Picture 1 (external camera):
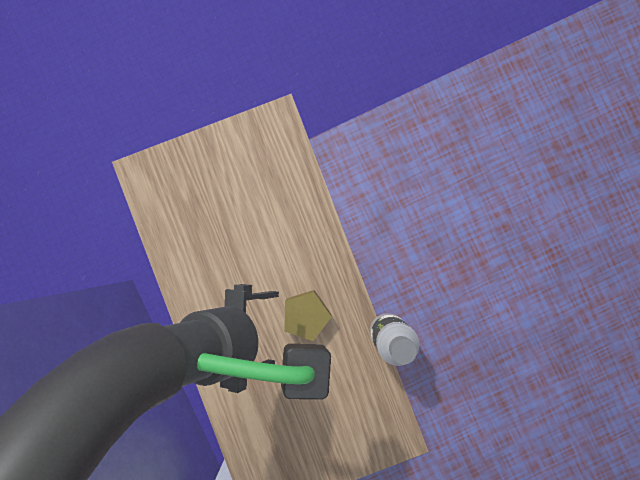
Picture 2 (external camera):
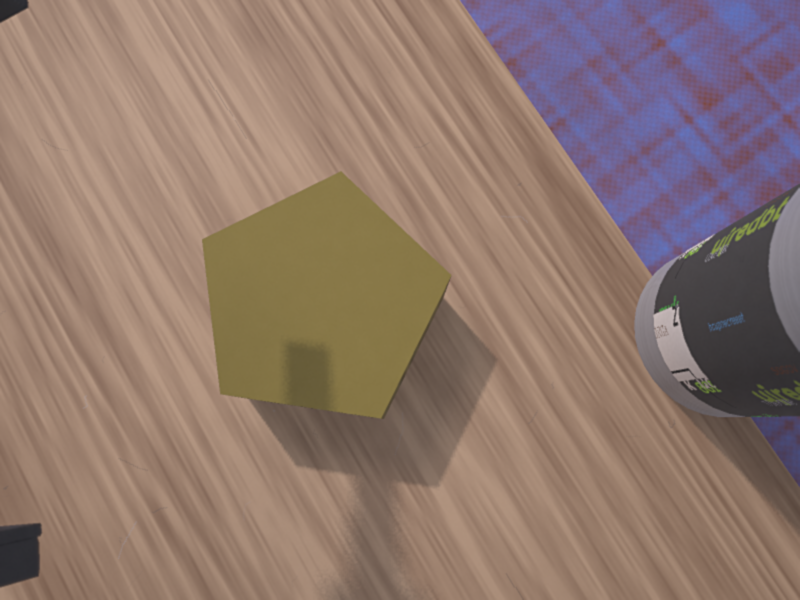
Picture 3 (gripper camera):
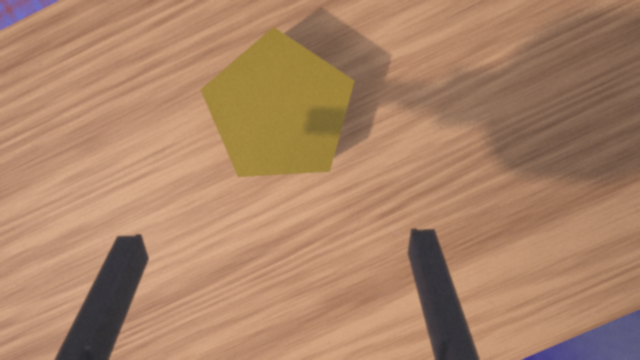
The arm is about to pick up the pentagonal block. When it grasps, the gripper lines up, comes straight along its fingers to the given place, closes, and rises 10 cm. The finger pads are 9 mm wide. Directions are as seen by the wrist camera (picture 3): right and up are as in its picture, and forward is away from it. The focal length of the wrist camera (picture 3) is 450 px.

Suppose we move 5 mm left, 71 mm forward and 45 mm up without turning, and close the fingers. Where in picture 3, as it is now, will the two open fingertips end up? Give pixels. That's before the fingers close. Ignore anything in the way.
(197, 116) and (365, 113)

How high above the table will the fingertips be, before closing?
25 mm

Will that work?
Yes.

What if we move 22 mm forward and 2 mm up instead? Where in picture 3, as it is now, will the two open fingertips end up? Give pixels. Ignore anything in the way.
(171, 228) and (395, 224)

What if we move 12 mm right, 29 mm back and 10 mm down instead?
(148, 315) and (492, 307)

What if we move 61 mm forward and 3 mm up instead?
(203, 216) and (379, 212)

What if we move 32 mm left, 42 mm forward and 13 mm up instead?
(102, 194) and (299, 191)

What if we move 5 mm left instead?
(127, 246) and (390, 240)

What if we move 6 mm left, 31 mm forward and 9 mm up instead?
(162, 205) and (373, 200)

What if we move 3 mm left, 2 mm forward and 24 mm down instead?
(138, 330) and (398, 324)

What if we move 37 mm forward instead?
(186, 230) and (388, 226)
